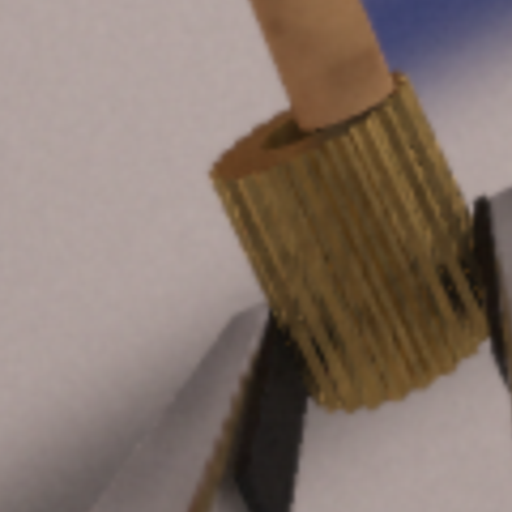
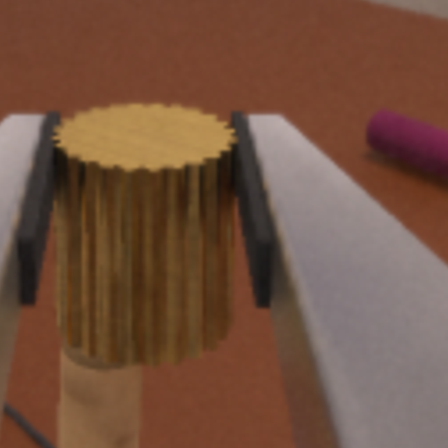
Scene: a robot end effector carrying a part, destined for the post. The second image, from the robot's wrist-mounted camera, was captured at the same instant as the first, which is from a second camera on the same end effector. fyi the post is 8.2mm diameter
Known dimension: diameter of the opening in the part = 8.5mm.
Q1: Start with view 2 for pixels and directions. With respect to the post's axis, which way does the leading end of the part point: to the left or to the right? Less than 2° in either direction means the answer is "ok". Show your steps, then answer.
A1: Leading end at (144, 319)
10 mm back along its center line: (144, 228)
If it were straight, that would be at (149, 230)
The difference has a component of 4.9 px to the left
At about 9.99 px/mm, that's 4.9 / 9.99 = 0.5 mm
Its rear end leans asin(0.5 / 10) = 3° that way, so its leading end points to the right
Answer: right
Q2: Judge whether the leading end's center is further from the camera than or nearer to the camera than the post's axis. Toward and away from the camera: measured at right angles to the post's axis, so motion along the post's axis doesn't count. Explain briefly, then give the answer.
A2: View 2: leading end at (144, 319), post at (102, 346)
View 1: leading end at (308, 123), post at (347, 106)
Let g be the gap along the axis, d the offset away from view 2's camera, and s the offset to the right in view 2
s ≈ 4.0 mm
In view 2 it looks 2.8 mm out along the axis: 0.84 g + 0.54 d - 0.01 s = 2.8
In view 1 it looks 0.0 mm out along the axis: 0.98 g - 0.21 d - 0.03 s = 0.0
Solving: g = 0.9 mm, d = 3.8 mm
Answer: further
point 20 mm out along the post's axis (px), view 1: (442, 342)
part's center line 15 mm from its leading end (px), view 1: (384, 288)
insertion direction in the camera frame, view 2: [-0.04, 0.96, 0.29]
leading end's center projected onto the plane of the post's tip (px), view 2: (143, 326)
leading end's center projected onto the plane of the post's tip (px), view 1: (303, 112)
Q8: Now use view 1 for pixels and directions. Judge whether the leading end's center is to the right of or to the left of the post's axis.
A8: left
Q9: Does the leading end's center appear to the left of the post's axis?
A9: yes
